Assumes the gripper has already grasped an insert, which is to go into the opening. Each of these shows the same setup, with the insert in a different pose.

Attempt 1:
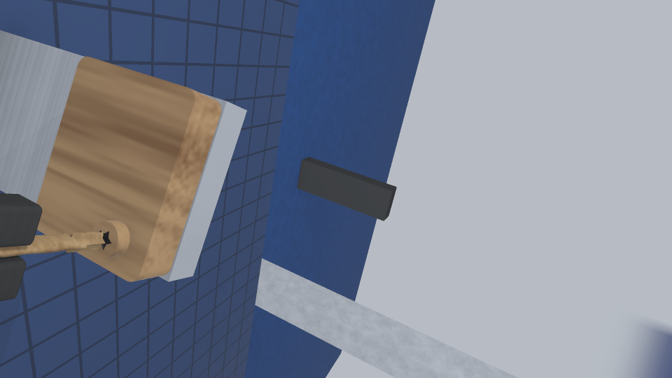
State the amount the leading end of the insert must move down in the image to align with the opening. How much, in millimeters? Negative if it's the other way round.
0.0
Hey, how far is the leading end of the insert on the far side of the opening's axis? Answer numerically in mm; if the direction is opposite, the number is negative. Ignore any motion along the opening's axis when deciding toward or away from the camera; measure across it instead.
0.0

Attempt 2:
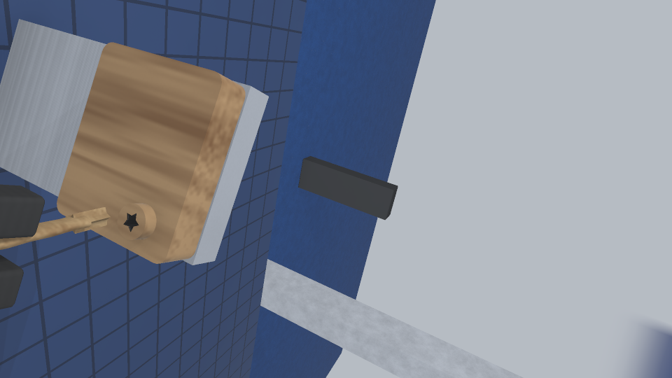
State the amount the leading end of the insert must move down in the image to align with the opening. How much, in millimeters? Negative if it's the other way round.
2.1
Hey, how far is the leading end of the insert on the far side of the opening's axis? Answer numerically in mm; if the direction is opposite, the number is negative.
4.8
